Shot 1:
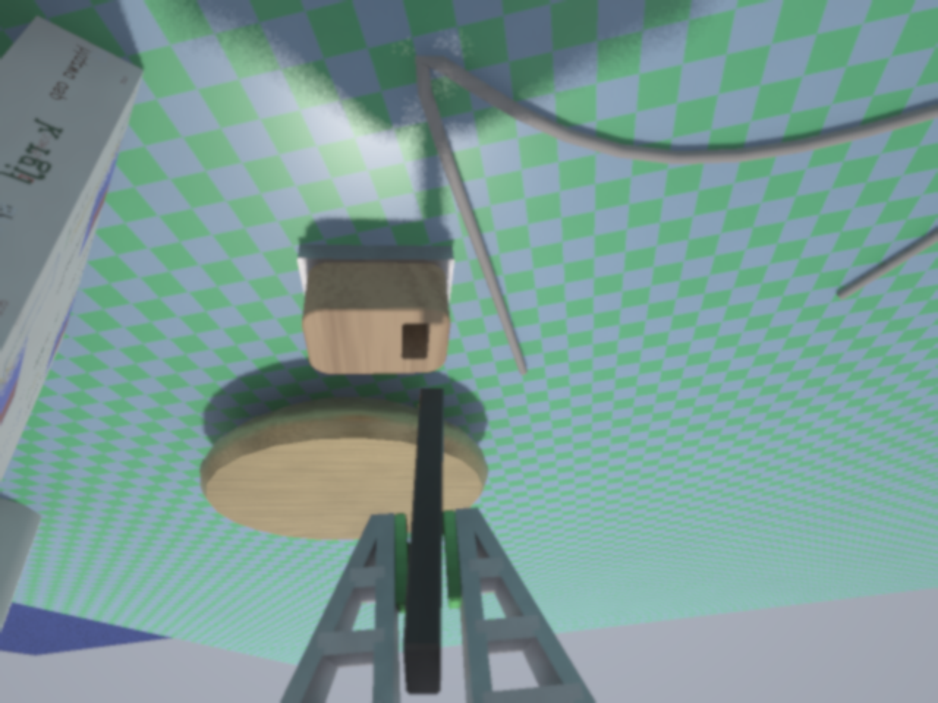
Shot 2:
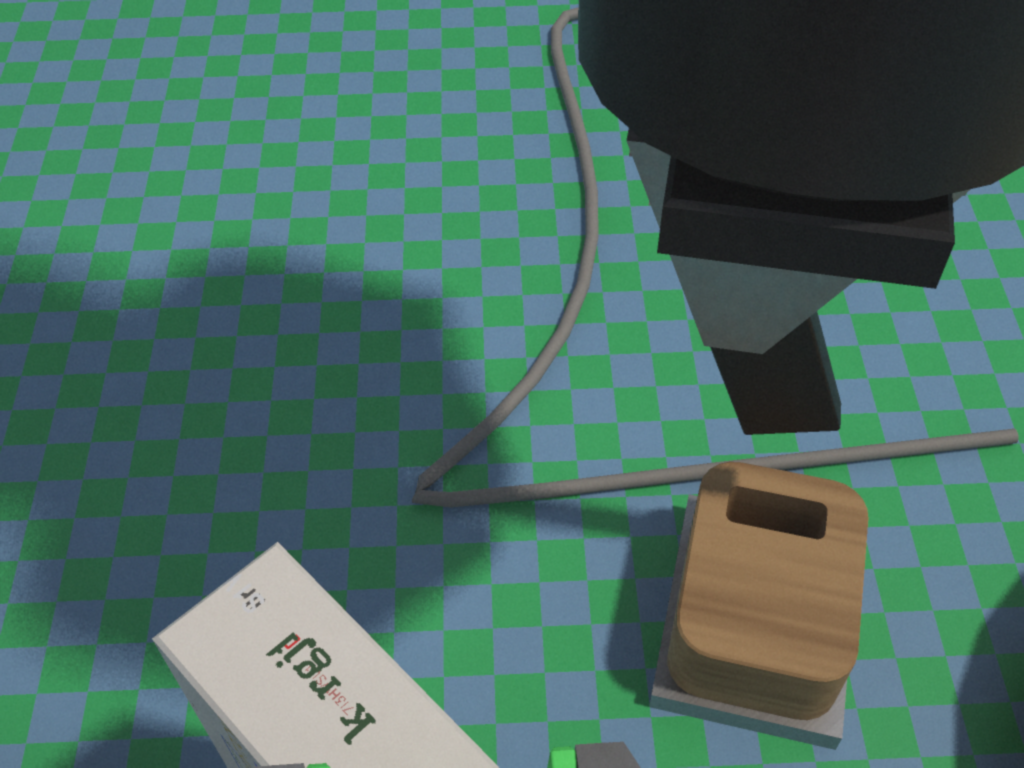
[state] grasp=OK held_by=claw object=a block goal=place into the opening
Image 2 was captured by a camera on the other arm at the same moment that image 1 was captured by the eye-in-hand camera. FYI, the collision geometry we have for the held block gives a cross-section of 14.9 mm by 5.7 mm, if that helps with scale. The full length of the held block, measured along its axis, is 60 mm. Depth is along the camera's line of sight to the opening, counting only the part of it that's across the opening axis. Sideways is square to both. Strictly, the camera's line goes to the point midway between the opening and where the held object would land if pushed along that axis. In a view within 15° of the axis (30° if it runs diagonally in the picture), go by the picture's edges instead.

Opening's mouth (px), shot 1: (415, 342)
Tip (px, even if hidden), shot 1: (432, 410)
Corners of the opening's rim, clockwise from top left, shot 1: (401, 322), (430, 322), (427, 359), (401, 359)
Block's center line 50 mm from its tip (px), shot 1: (424, 610)
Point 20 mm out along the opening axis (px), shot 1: (418, 407)
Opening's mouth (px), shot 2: (776, 512)
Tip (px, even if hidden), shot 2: (792, 419)
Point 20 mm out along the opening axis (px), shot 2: (798, 445)
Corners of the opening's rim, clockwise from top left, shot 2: (730, 484), (828, 504), (824, 541), (724, 520)
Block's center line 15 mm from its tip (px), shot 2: (774, 364)
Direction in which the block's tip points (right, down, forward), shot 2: [0.35, 0.56, 0.75]
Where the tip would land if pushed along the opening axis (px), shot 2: (769, 494)
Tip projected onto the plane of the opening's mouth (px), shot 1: (428, 338)
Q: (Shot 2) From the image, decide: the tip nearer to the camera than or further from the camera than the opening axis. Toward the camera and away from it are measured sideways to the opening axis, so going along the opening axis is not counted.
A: Further
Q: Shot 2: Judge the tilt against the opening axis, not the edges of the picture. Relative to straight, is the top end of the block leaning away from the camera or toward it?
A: It leans 8 degrees toward the camera.
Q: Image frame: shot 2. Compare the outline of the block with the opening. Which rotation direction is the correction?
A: Clockwise
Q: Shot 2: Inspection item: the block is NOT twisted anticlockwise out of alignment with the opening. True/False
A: False
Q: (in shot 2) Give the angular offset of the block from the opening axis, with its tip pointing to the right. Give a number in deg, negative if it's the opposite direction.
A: 18
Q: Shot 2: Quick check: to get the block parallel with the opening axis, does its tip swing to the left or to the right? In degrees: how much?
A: Left, 18°
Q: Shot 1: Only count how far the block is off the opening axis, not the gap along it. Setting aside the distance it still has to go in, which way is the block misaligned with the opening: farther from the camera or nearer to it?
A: Nearer
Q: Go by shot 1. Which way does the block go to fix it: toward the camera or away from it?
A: Away from the camera, 1.4 mm.
